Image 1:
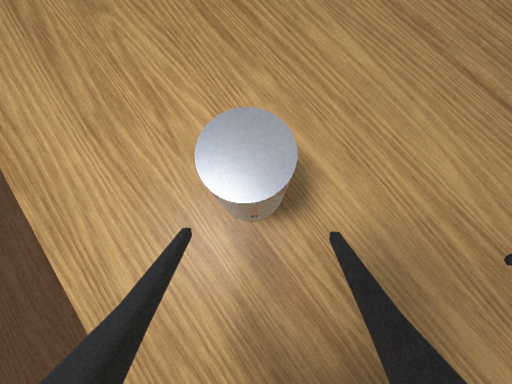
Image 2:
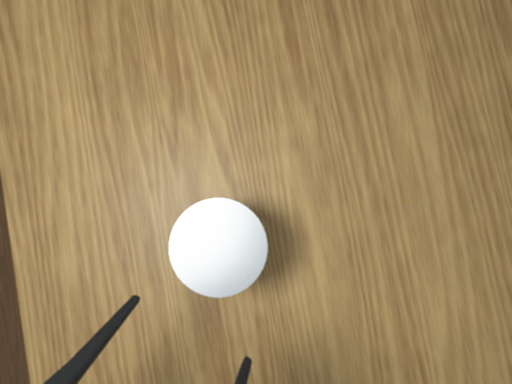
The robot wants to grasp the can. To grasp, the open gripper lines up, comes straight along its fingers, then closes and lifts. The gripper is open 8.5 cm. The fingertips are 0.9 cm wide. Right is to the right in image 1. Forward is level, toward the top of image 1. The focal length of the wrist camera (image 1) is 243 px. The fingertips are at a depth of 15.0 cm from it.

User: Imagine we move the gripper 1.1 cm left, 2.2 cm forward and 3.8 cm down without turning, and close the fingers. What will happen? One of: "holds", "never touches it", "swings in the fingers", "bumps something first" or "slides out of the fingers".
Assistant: slides out of the fingers

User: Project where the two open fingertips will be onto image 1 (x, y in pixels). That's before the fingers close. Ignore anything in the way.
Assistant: (192, 208) and (300, 210)
